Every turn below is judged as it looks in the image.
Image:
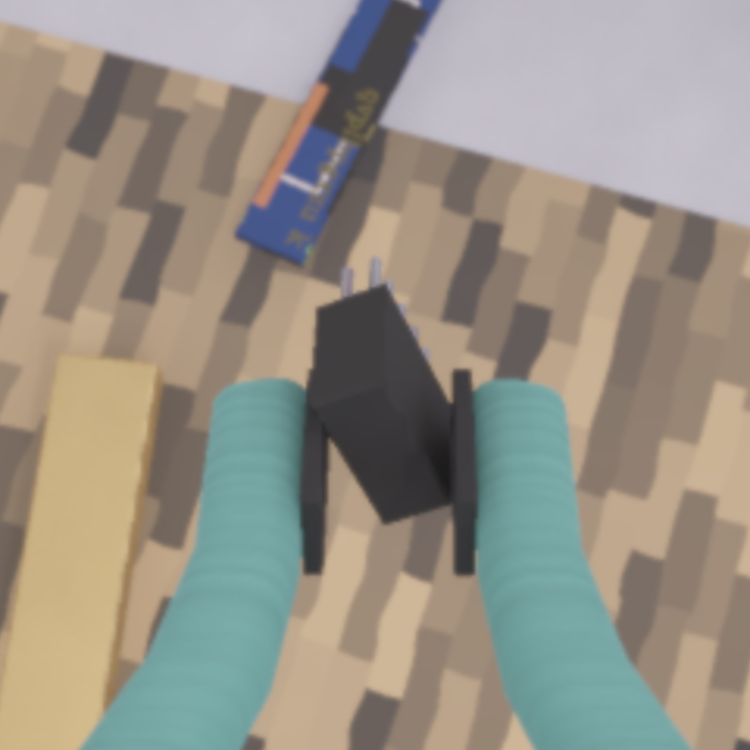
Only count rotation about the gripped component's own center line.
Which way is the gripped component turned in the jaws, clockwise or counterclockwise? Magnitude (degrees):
24 degrees counterclockwise
